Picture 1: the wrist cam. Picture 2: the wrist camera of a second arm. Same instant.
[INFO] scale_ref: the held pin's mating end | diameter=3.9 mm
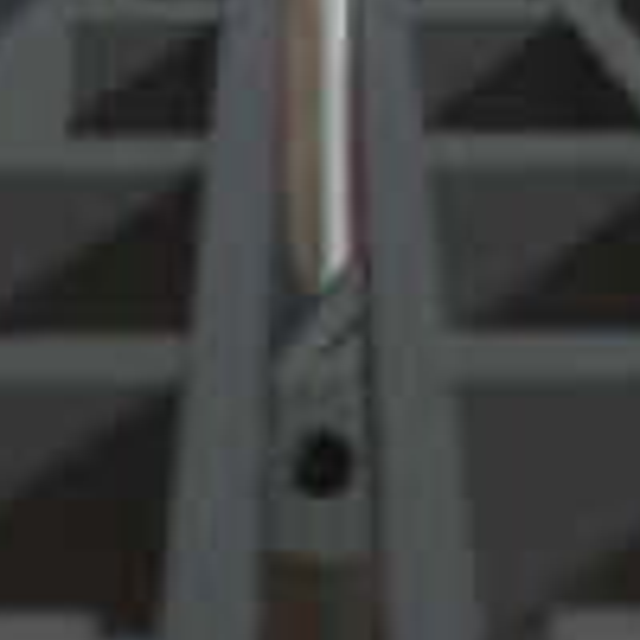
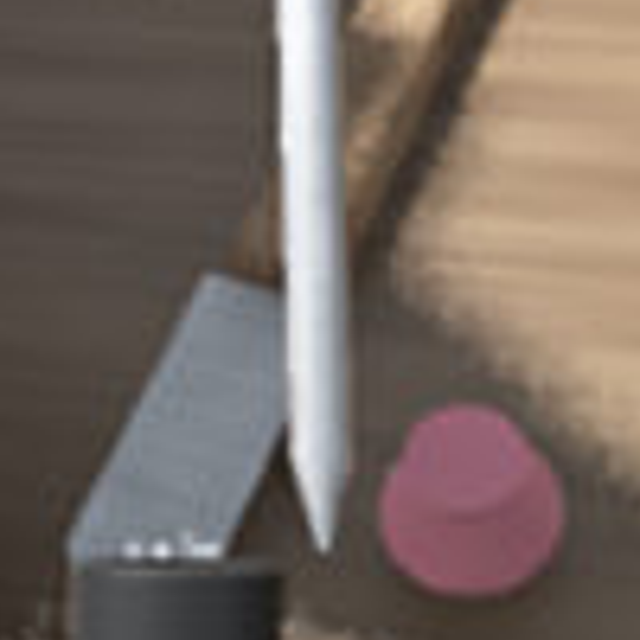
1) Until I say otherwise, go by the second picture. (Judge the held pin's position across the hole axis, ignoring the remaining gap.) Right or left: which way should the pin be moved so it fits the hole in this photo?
left

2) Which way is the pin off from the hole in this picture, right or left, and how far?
Right, 9.6 mm

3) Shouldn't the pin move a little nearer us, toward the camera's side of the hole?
No

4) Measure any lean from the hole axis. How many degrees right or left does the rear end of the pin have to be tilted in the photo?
1.9° right.
